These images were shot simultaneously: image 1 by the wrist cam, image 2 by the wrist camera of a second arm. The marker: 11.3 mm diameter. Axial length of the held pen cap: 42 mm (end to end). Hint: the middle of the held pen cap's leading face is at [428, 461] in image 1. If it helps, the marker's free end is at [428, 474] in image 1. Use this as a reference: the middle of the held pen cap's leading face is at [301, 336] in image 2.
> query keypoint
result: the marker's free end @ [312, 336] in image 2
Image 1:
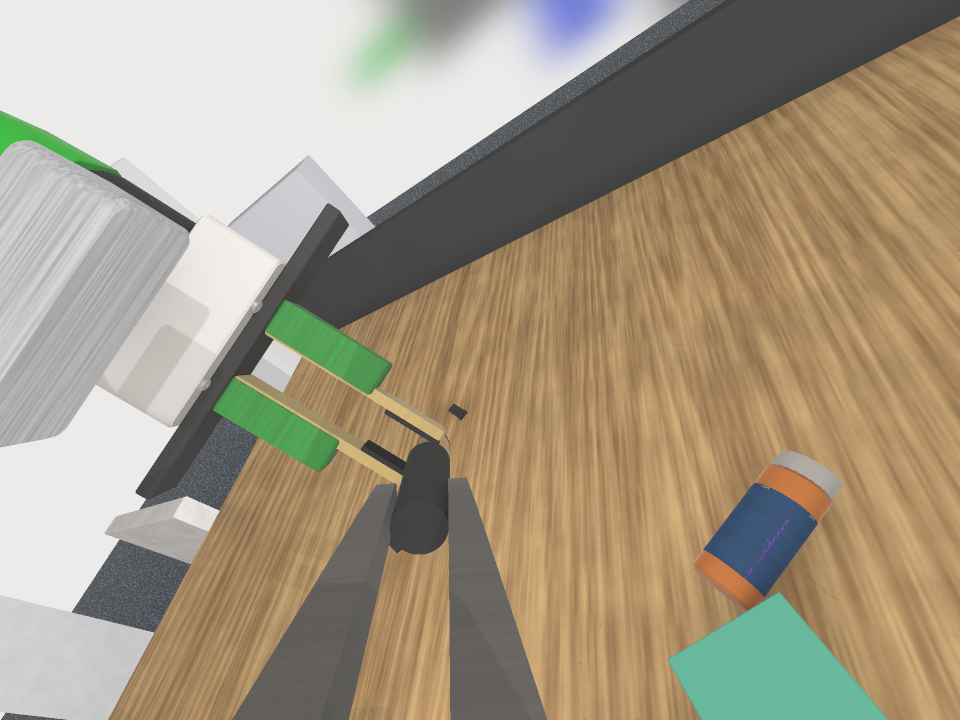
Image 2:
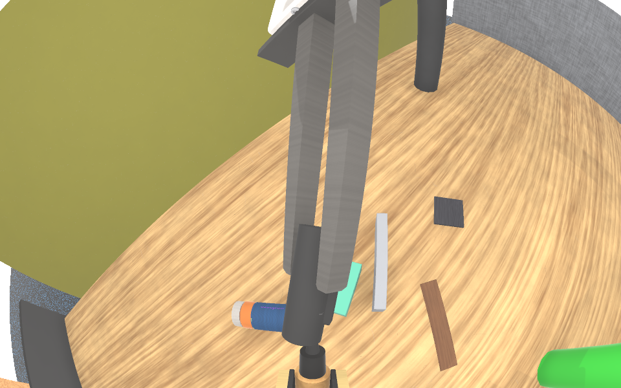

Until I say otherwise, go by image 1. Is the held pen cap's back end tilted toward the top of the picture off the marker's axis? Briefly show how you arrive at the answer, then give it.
Leading end at [428, 461]
30 mm back along its center line: [422, 504]
If it were straight, that would be at [423, 485]
The difference has a component of 19.6 px toward the bottom of the picture
At about 3.54 px/mm, that's 19.6 / 3.54 = 5.5 mm
Its back end leans asin(5.5 / 30) = 11° that way, so its leading end points toward the top of the picture
Final answer: no
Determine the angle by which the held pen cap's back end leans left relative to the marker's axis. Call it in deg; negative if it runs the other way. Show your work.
Leading end at [428, 461]
30 mm back along its center line: [422, 504]
If it were straight, that would be at [423, 485]
The difference has a component of 0.9 px left
At about 3.55 px/mm, that's 0.9 / 3.55 = 0.3 mm
Its back end leans asin(0.3 / 30) = 1° that way, so its leading end points right
Final answer: +1
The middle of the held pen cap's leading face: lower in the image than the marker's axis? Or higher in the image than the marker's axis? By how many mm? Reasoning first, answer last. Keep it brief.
Leading end at [428, 461], marker at [428, 474]
Gap along the axis ≈ 1.5 mm
Pushed straight on, it lands at [428, 460]
Its miss has a component of 13.7 px toward the top of the picture
Scale that way ≈ 2.83 px/mm
Offset = 13.7 / 2.83 = 4.8 mm
Final answer: higher, 4.8 mm
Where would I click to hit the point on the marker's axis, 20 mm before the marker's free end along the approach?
[425, 490]
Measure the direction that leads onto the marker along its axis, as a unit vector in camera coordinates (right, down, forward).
[-0.07, 0.01, 1.00]
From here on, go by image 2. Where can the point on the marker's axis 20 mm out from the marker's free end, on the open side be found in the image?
[312, 291]
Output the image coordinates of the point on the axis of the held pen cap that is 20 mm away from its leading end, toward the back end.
[310, 288]
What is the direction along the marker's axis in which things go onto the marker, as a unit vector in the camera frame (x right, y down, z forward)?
[0.00, 1.00, 0.01]
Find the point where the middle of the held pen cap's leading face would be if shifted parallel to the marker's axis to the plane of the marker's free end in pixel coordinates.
[301, 339]
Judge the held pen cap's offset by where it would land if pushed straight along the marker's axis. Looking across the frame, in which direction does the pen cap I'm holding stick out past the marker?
To the left.
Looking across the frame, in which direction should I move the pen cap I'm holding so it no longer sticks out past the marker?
To the right.
